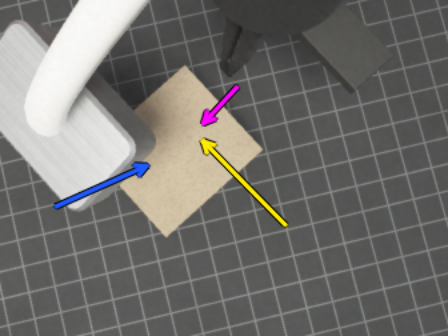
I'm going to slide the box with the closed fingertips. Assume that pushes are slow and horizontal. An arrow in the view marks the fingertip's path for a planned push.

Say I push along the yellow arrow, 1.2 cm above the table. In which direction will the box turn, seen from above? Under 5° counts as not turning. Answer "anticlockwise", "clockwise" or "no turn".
anticlockwise
